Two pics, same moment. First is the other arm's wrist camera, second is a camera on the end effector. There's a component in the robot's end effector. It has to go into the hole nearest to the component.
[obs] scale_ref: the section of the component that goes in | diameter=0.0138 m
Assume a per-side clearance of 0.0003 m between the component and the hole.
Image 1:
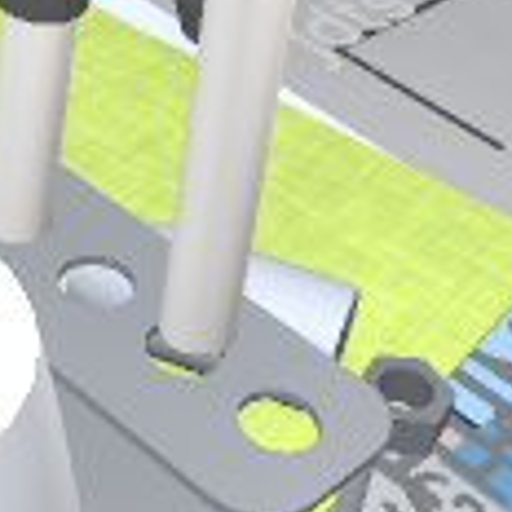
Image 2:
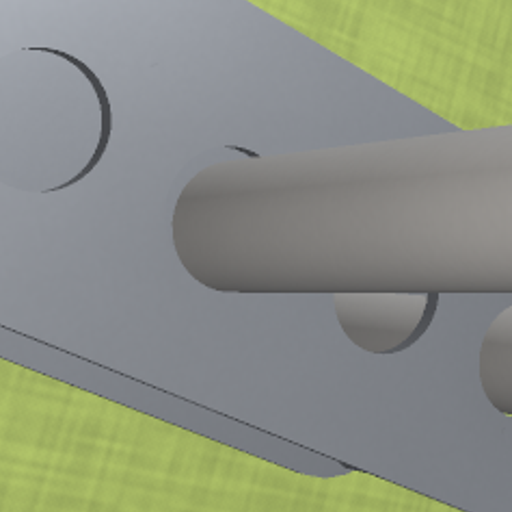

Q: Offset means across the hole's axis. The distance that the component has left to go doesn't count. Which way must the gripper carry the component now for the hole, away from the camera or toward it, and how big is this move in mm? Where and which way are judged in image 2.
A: Away from the camera, 1.4 mm.
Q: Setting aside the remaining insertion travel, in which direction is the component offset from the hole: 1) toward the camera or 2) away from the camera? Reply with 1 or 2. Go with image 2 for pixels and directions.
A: 1
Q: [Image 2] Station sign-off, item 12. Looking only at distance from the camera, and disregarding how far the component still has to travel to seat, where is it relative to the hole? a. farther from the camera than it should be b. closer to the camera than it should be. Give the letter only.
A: b
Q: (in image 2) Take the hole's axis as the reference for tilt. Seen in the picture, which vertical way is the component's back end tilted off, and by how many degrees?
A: Up, 2°
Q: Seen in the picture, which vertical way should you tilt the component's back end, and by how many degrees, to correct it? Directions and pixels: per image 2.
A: Down, 2°
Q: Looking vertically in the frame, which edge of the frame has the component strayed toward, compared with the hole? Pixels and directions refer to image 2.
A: The bottom edge
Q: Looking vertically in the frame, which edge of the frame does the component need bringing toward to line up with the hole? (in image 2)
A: The top edge
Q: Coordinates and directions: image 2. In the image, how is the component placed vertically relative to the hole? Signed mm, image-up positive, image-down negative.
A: -1.5 mm
